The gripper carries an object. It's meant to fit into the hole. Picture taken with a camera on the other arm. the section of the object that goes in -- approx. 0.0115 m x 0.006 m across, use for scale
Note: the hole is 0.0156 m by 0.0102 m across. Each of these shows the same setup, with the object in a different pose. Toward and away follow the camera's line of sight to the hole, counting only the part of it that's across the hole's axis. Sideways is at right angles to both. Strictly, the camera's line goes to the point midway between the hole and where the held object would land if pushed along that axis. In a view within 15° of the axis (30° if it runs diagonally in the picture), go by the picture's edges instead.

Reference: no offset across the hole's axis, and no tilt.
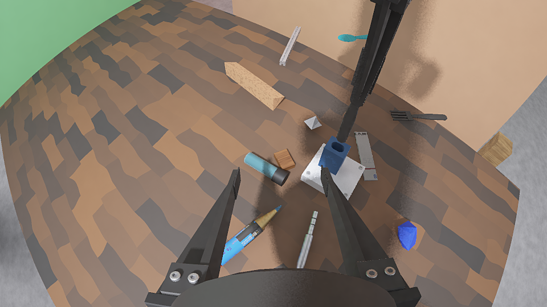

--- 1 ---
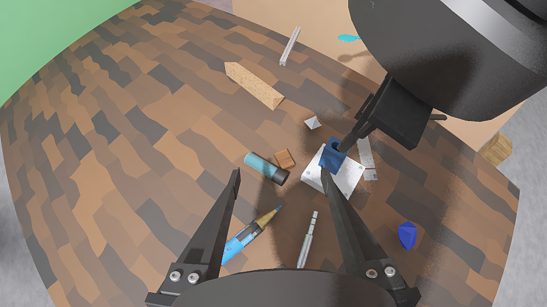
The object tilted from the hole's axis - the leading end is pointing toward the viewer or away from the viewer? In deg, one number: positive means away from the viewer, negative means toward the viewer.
+15
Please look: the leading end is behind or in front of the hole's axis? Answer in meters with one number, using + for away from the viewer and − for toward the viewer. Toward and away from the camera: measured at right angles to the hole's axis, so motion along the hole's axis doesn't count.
-0.0086
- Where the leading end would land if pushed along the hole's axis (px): [339, 154]

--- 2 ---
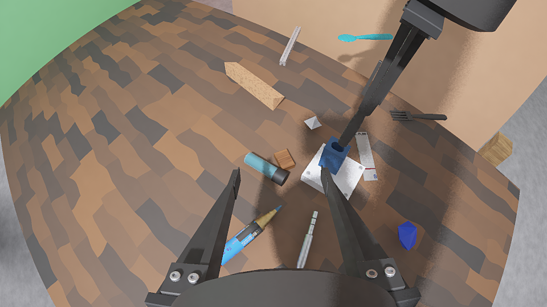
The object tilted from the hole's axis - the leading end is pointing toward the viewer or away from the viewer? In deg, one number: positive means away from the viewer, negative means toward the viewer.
0
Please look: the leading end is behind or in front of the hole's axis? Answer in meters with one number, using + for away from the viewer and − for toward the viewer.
-0.0004
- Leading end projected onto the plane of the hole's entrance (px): [340, 148]

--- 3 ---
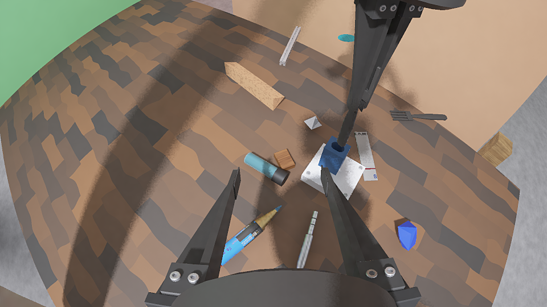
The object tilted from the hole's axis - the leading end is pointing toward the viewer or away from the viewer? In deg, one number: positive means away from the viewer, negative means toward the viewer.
+1
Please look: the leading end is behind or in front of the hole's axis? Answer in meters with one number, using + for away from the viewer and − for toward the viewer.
+0.0015
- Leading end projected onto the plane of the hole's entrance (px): [339, 146]

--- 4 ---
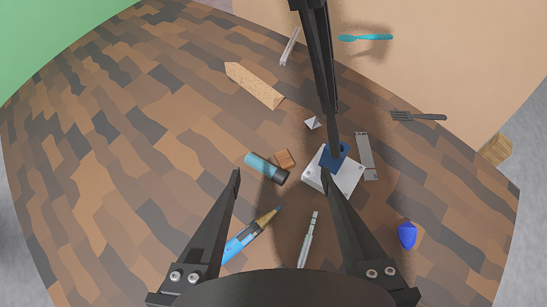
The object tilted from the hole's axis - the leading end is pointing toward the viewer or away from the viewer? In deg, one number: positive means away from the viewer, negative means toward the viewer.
-5
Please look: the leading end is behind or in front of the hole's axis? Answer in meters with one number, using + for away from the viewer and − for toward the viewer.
-0.0160
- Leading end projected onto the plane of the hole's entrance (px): [335, 159]

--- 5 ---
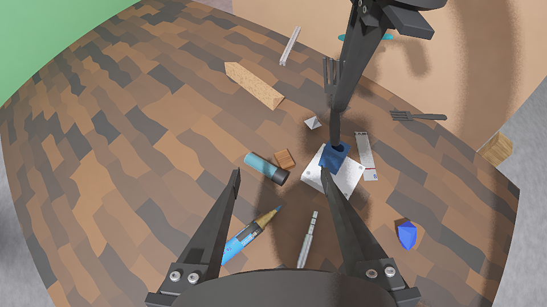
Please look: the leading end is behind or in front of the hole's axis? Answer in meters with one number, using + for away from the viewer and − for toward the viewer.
+0.0005
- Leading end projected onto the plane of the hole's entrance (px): [334, 145]
